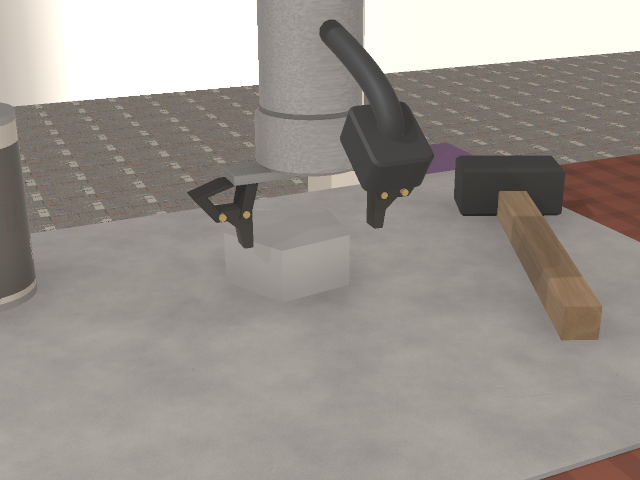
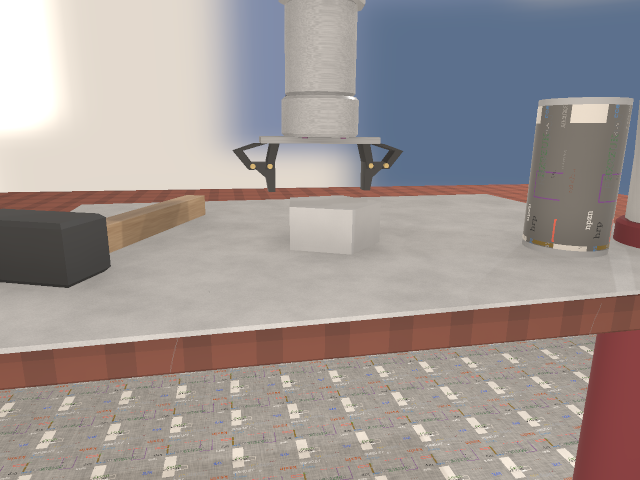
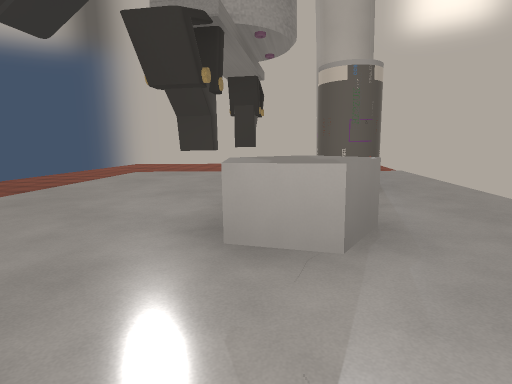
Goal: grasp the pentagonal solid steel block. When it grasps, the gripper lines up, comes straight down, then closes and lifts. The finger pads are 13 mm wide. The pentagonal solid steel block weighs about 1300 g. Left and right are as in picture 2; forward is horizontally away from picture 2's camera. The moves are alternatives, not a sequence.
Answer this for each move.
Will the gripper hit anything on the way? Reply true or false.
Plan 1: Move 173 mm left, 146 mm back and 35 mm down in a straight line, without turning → true
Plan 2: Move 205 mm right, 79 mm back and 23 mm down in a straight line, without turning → true
